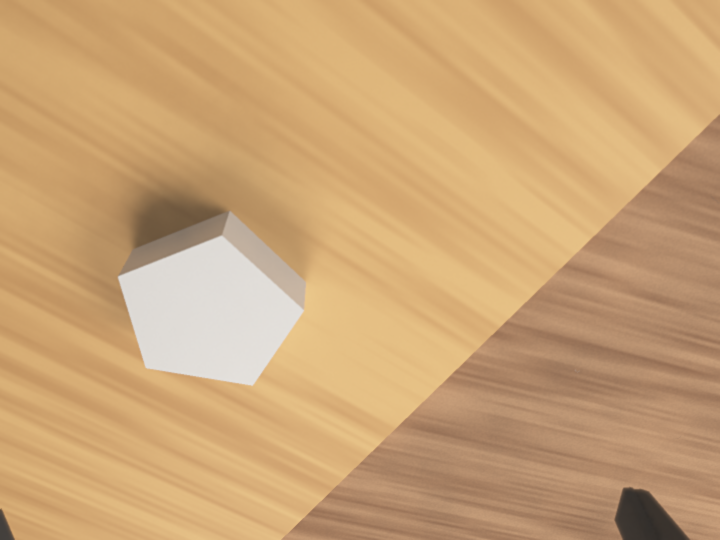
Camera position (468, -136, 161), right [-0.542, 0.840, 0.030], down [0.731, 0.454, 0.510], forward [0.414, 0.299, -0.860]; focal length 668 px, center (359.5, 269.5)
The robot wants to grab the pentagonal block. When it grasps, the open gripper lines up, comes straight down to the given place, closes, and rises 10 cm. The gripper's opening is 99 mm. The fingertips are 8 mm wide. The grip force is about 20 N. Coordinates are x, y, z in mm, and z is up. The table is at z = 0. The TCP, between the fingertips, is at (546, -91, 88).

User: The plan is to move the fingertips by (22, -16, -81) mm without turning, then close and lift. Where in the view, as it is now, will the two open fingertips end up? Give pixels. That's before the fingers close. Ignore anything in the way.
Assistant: (49, 300) and (412, 289)

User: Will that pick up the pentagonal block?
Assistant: Yes.

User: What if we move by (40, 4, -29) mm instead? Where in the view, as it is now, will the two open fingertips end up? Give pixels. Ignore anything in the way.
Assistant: (22, 523) and (459, 508)

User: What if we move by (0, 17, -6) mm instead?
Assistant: (122, 528) and (675, 509)

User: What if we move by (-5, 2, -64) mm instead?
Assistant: (136, 295) and (543, 284)
